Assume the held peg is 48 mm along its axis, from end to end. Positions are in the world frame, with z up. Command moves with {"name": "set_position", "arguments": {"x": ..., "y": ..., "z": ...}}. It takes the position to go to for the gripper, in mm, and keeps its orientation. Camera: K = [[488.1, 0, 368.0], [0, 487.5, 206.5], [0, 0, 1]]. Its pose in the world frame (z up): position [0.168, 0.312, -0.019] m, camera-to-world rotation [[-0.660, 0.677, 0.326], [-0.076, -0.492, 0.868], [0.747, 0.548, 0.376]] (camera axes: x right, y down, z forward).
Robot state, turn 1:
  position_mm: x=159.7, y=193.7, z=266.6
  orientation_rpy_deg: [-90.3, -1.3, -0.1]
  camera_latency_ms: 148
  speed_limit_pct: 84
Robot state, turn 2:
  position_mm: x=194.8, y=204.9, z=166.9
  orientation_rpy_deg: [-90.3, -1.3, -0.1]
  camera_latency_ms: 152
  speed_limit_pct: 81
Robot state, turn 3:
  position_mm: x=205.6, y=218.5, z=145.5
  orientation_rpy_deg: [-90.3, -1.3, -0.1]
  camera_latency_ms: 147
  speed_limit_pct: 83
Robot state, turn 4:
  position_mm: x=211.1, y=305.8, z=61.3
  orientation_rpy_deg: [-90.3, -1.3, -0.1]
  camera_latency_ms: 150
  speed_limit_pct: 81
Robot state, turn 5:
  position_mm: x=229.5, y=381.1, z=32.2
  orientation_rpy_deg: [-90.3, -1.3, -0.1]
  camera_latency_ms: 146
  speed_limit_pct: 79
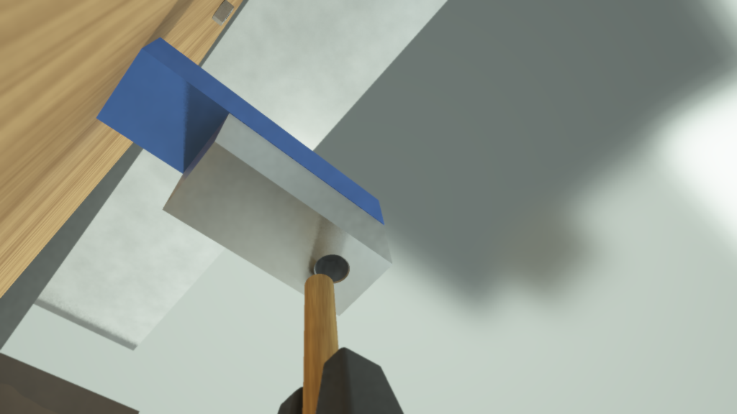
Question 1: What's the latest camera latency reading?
146 ms

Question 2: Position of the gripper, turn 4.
x=211.1, y=305.8, z=61.3

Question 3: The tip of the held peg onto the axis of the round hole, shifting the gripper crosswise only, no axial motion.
{"name": "set_position", "arguments": {"x": 224.3, "y": 381.2, "z": 32.3}}

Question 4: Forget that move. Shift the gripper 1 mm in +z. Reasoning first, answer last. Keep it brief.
Now at x=229.5, y=381.1, z=32.2
Move by x=0.0, y=0.0, z=1.0
x: 229.5 + 0.0 = 229.5
y: 381.1 + 0.0 = 381.1
z: 32.2 + 1.0 = 33.2
=> {"name": "set_position", "arguments": {"x": 229.5, "y": 381.1, "z": 33.2}}
